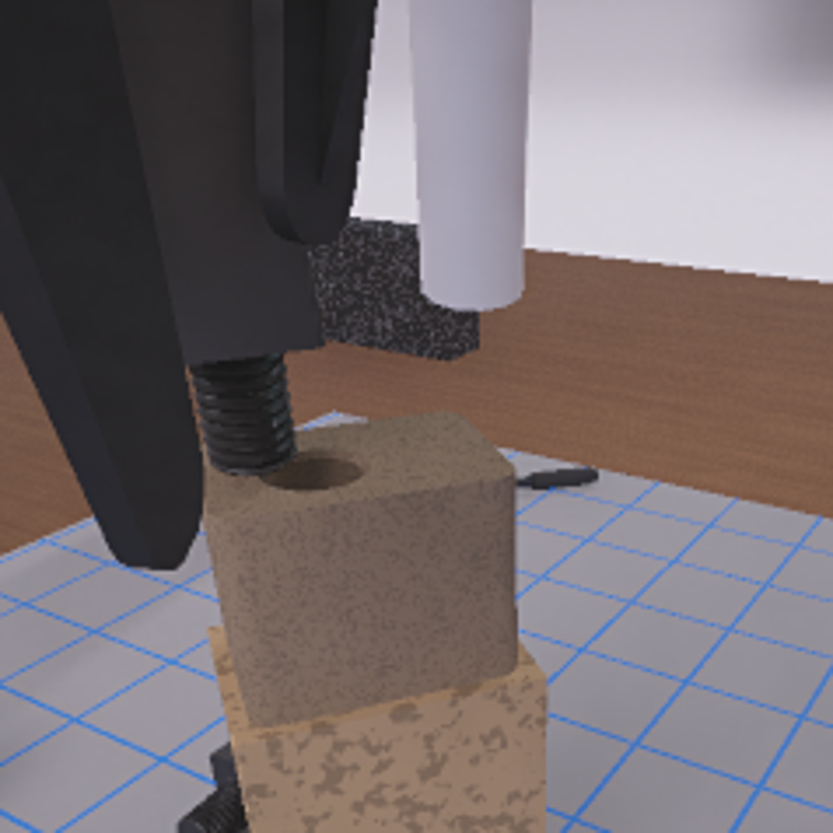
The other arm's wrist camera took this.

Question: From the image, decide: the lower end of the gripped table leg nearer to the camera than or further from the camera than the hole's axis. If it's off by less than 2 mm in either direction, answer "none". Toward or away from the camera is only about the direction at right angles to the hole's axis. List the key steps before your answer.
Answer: Leading end at (253, 456), hole at (314, 469)
Gap along the axis ≈ 2.1 mm
Pushed straight in, it lands at (255, 467)
Its miss has a component of 7.7 px further from the camera
Scale that way ≈ 2.06 px/mm
Offset = 7.7 / 2.06 = 3.7 mm
=> further

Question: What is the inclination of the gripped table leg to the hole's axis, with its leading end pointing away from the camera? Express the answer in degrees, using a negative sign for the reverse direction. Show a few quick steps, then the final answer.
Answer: If it were straight, the gripped table leg would be seen about 70° from end-on
It's seen about 62° from end-on
Its rear end leans 70 - 62 = 8° nearer to the camera, so its leading end points further from the camera
=> 8
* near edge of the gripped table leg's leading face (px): (255, 476)
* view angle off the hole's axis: 69 deg
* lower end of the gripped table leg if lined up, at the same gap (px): (313, 458)
